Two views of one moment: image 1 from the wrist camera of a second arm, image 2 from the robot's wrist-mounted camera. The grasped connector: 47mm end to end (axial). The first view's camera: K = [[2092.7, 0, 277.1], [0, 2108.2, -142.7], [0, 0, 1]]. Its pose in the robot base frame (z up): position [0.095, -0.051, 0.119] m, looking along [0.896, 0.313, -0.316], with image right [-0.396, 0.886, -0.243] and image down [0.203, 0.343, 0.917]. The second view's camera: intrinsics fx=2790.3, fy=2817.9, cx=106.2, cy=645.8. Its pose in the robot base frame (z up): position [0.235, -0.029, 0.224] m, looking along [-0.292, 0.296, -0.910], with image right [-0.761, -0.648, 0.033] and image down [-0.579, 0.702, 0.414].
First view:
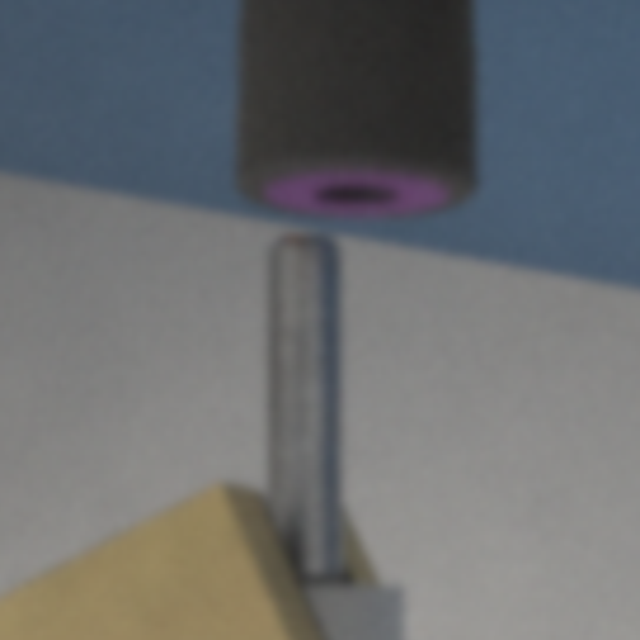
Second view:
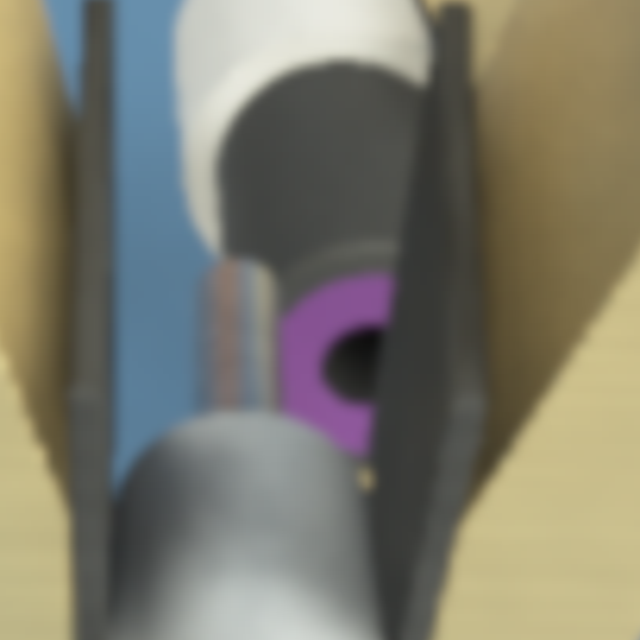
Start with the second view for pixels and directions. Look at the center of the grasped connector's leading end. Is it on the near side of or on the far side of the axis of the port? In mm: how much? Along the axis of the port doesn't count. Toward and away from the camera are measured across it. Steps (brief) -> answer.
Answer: The second view: tip at (235, 291), port at (368, 365)
The first view: tip at (305, 238), port at (356, 194)
Let g be the gap along the axis, d the offset away from the second view's camera, and s the offset to the right in the second view
s ≈ -5.6 mm
In the second view it looks -4.4 mm out along the axis: 0.54 g + 0.84 d + 0.03 s = -4.4
In the first view it looks 2.4 mm out along the axis: 0.97 g - 0.09 d - 0.2 s = 2.4
Solving: g = 0.8 mm, d = -5.6 mm
Answer: near side, 5.6 mm
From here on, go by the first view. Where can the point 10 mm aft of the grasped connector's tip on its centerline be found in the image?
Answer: (305, 426)
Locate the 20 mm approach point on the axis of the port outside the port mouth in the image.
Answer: (354, 604)
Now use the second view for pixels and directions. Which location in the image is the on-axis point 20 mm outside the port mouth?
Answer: (412, 626)
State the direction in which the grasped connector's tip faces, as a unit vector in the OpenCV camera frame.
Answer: [0.02, -0.61, 0.79]
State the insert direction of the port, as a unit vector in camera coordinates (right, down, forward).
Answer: [-0.02, -0.61, 0.79]
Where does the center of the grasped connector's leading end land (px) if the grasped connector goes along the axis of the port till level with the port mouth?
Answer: (234, 282)
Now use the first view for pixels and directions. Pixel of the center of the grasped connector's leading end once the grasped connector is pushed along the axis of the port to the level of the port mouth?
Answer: (305, 223)
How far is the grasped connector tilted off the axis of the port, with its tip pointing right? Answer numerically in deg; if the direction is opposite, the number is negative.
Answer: -1
